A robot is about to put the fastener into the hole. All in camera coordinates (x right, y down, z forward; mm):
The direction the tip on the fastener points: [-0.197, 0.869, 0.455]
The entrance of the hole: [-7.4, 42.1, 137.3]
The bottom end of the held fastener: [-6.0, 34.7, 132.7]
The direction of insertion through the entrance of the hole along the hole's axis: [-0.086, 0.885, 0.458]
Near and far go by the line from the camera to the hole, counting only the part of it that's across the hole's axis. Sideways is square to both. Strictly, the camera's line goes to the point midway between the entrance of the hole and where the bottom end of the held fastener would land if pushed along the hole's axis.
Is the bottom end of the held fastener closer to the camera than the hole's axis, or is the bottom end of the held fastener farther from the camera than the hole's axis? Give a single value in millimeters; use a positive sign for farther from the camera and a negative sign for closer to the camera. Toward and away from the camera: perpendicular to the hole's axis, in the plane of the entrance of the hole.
-0.7

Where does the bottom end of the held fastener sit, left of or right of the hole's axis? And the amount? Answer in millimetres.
0.7 mm right

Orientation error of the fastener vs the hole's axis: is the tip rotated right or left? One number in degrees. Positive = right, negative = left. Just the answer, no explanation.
-6.4
